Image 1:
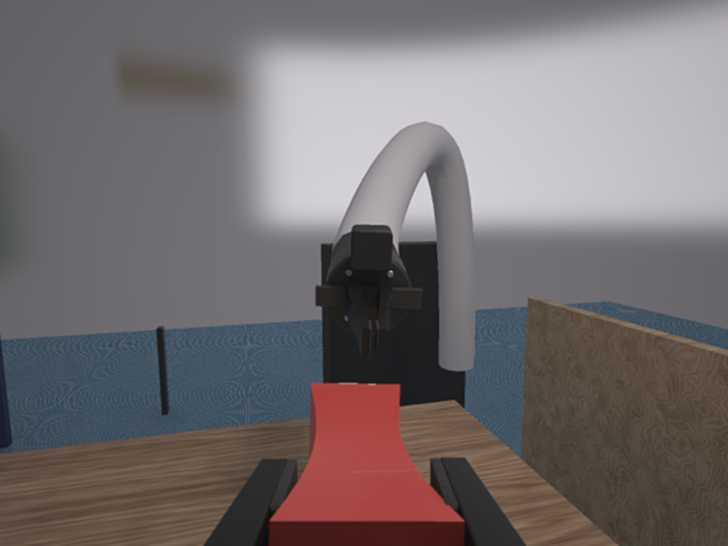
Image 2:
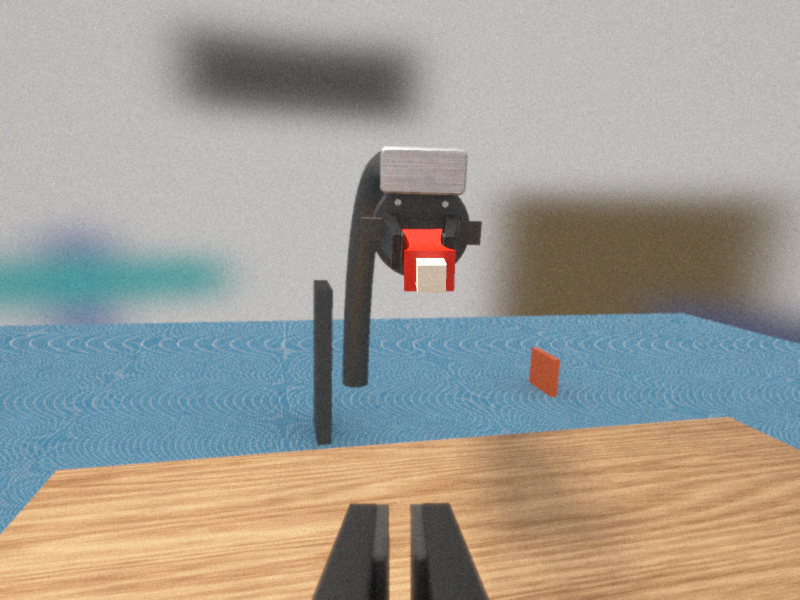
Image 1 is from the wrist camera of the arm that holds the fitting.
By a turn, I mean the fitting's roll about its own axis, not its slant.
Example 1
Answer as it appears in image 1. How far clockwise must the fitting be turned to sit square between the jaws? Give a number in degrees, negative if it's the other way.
-2
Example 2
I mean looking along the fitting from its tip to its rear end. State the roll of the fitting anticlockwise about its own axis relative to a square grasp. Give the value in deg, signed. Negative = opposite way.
2
